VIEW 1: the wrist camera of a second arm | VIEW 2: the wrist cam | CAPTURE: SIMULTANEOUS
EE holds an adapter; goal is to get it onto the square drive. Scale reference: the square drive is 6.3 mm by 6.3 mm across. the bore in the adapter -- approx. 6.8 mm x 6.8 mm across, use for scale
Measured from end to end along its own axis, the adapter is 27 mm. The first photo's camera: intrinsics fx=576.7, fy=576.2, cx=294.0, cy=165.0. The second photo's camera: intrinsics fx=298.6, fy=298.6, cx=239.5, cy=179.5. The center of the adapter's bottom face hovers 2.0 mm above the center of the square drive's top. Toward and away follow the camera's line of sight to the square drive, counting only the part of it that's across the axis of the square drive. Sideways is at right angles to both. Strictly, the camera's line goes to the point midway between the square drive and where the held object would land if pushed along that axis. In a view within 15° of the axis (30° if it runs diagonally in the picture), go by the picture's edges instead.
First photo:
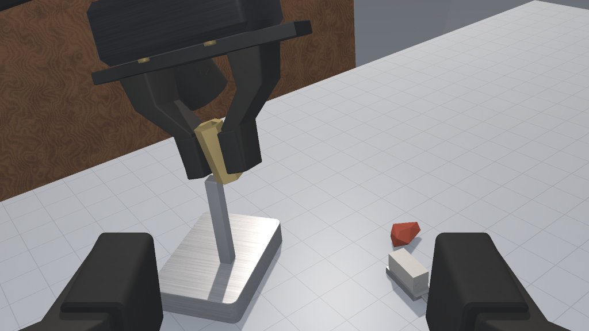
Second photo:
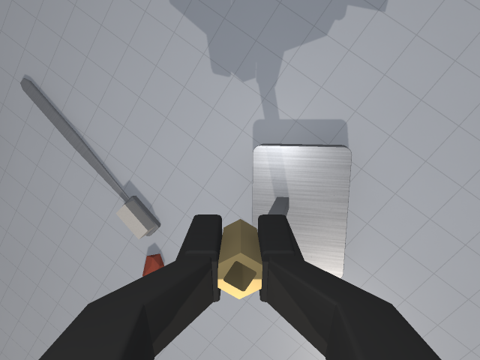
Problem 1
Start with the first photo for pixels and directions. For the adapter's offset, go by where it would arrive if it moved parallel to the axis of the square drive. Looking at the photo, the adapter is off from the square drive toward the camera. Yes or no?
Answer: Yes

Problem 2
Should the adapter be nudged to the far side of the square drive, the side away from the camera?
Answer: Yes
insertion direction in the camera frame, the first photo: [0.08, 0.86, 0.51]
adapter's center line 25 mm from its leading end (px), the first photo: [210, 129]

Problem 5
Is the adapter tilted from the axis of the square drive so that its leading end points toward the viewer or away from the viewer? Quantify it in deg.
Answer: toward, 8 degrees

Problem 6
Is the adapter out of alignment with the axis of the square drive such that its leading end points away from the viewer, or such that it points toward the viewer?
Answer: toward
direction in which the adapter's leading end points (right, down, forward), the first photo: [0.31, 0.86, 0.41]
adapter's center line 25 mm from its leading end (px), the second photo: [239, 272]

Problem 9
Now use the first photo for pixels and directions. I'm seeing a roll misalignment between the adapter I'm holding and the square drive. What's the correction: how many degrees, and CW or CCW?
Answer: 32° CCW
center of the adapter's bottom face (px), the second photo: [239, 236]
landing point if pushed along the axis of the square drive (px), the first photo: [230, 181]
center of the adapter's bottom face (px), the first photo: [230, 177]
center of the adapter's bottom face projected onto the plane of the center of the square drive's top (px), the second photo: [241, 234]
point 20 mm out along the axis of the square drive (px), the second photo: [256, 264]
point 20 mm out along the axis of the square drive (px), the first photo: [205, 140]
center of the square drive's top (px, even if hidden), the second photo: [267, 238]
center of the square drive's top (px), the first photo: [212, 178]
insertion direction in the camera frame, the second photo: [0.25, -0.18, 0.95]

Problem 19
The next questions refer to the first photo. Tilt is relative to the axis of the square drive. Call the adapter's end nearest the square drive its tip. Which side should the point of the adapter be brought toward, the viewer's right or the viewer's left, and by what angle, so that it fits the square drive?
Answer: The viewer's left, 12°

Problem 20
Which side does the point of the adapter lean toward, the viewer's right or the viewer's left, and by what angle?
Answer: The viewer's right, 12°
